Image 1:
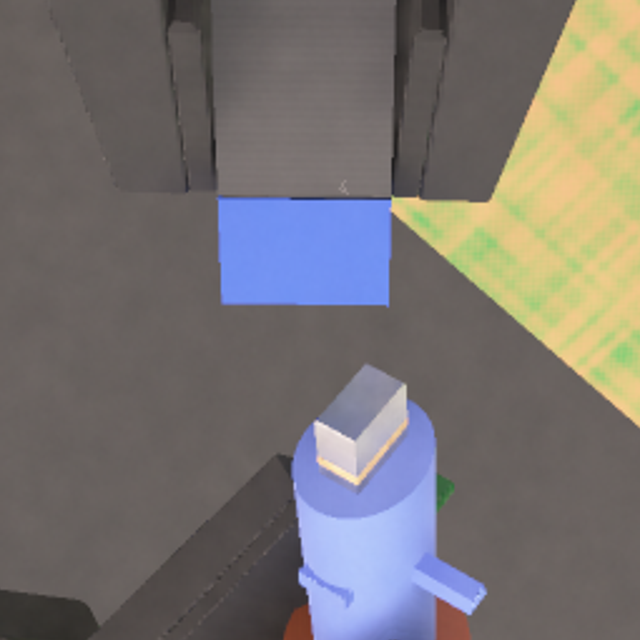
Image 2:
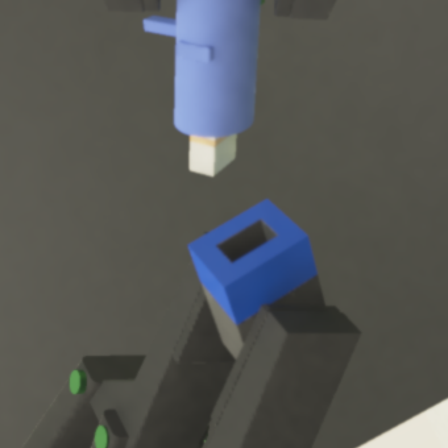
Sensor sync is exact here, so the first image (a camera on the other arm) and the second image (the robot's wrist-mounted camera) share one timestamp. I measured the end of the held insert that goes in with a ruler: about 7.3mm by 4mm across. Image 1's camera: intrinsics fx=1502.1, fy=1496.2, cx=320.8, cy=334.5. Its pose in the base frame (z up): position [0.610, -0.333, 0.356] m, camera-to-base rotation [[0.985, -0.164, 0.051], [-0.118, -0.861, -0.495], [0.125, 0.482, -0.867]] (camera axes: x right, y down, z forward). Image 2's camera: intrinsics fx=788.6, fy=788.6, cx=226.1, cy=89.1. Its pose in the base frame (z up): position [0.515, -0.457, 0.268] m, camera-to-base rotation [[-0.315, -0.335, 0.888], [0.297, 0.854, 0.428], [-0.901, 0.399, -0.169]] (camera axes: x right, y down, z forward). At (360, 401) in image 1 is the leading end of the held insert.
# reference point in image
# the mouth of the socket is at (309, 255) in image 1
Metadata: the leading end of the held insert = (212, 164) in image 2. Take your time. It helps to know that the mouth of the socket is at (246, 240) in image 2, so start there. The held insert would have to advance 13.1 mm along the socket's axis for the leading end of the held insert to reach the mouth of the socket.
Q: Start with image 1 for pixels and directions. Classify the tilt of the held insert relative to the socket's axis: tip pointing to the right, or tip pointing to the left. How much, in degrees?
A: 3° left
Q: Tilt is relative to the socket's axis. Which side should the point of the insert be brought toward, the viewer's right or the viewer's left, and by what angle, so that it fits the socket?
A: The viewer's right, 3°
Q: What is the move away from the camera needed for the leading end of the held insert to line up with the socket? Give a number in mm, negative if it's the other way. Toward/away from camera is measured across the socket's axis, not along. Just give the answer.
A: 0
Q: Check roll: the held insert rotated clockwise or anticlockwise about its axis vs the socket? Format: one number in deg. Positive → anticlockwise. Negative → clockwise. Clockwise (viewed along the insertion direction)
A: 35
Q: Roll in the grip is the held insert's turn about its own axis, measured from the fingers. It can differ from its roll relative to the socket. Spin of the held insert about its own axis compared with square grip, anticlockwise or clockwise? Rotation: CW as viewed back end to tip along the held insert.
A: clockwise
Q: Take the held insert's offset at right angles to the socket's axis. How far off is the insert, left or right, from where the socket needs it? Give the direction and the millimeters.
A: 4 mm right
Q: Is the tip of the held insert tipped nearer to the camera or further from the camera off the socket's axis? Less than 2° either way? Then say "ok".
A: nearer
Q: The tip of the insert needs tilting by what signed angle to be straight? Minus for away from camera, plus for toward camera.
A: -20°
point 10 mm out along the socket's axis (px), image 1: (309, 366)
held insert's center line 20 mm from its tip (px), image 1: (369, 534)
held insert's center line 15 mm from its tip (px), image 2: (216, 70)
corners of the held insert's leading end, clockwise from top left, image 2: (189, 170), (212, 152), (235, 158), (213, 177)
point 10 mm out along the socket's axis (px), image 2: (231, 192)
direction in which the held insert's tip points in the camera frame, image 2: [-0.04, 0.94, 0.35]
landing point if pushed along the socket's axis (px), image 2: (232, 227)
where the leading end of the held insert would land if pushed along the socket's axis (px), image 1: (362, 257)
